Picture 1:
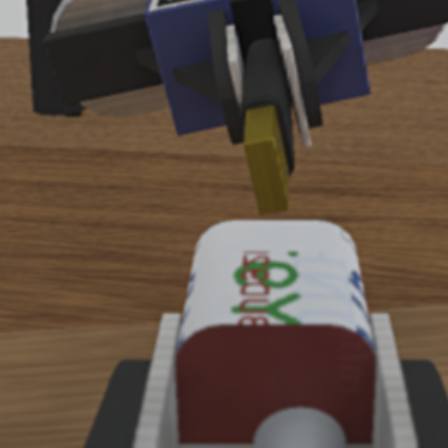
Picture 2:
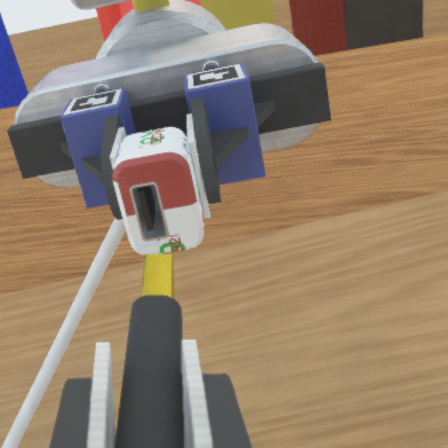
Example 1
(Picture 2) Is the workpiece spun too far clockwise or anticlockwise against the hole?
clockwise
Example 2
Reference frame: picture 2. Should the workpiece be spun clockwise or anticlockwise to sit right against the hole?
anticlockwise
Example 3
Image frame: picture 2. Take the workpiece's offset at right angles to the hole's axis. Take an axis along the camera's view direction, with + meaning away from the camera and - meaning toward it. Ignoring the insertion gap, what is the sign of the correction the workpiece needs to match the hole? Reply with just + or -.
+
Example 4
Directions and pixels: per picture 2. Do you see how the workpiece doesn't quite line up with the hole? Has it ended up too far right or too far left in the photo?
It's ended up too far right.
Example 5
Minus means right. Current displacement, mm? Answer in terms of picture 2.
-3 mm
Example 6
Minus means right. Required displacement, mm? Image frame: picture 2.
3 mm
